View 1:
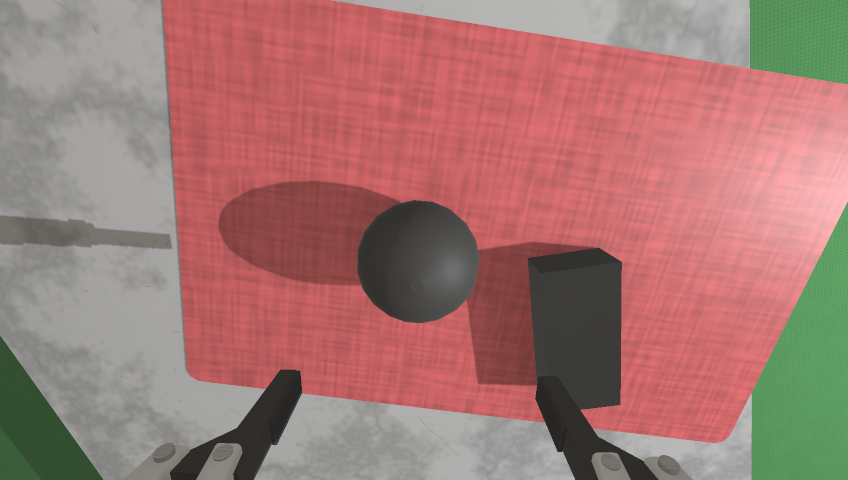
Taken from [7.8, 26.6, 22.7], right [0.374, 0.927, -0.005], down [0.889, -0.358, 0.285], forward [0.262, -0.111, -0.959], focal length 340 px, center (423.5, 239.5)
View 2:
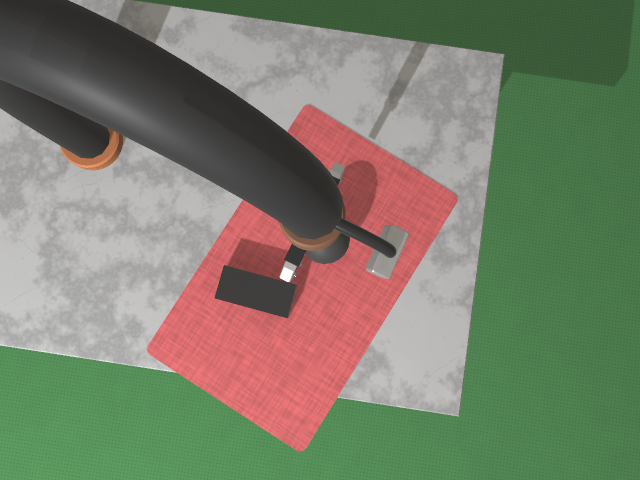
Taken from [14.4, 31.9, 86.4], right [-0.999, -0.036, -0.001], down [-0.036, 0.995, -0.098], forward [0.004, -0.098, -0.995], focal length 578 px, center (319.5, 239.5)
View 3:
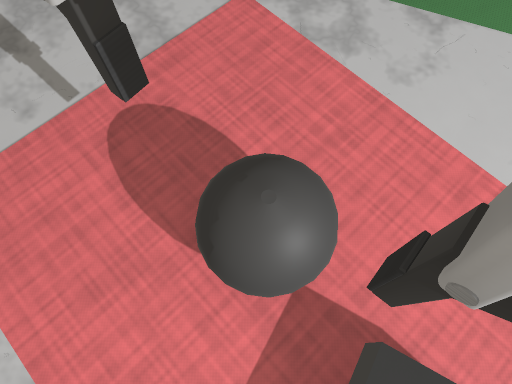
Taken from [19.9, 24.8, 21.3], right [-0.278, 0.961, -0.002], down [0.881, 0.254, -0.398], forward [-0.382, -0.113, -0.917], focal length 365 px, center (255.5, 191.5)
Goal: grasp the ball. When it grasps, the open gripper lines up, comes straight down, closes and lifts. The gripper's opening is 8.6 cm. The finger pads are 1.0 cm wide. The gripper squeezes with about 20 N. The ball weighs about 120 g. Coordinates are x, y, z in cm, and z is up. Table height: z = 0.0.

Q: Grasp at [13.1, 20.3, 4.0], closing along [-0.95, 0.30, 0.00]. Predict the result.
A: It slips out as the fingers close.
